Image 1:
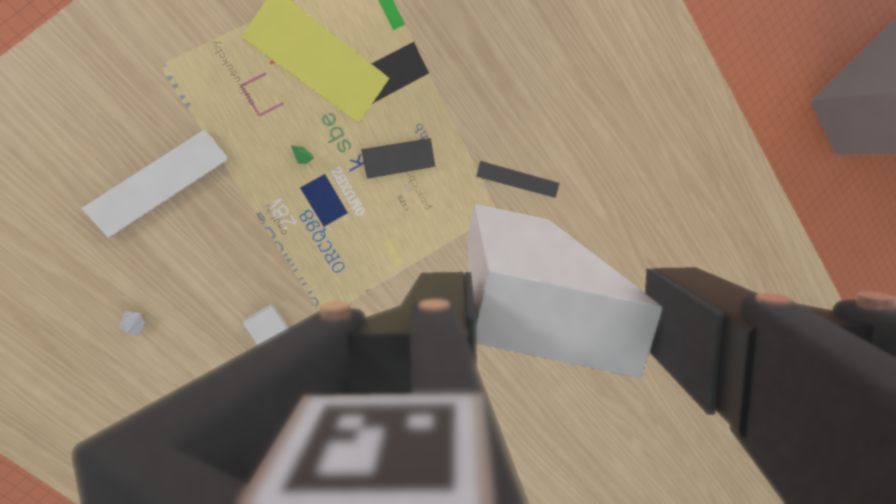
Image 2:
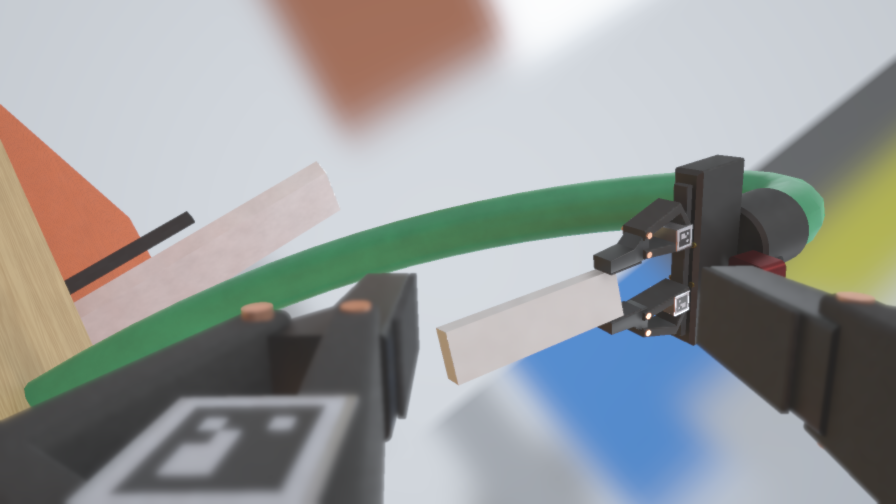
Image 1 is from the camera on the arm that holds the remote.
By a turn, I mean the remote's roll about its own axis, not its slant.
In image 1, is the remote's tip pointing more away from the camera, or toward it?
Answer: Away

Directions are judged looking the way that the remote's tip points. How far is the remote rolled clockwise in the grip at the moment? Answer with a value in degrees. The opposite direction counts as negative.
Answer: 13

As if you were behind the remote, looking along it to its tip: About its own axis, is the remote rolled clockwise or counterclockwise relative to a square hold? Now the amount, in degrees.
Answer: Clockwise, 13°

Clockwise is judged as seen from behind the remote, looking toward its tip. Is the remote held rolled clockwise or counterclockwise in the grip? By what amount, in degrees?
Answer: Clockwise, 13°

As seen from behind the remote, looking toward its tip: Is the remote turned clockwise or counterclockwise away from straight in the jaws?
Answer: Clockwise
